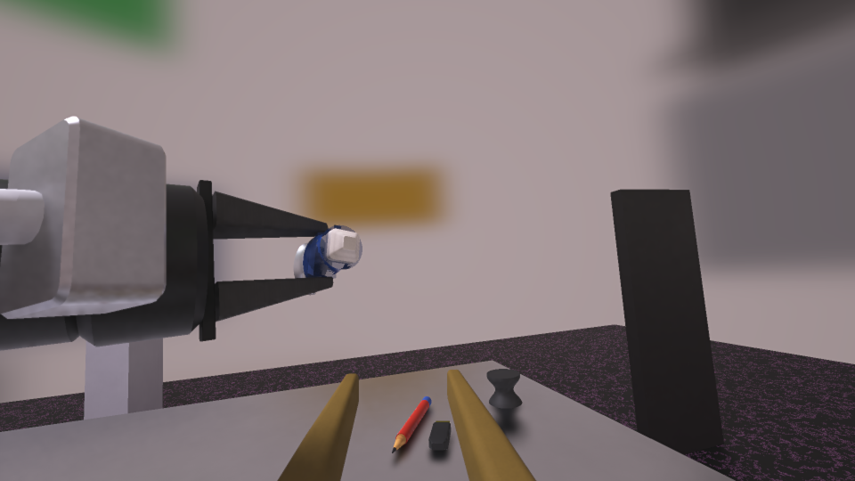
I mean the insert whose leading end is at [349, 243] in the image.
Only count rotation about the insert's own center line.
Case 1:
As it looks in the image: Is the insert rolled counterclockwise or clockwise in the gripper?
clockwise
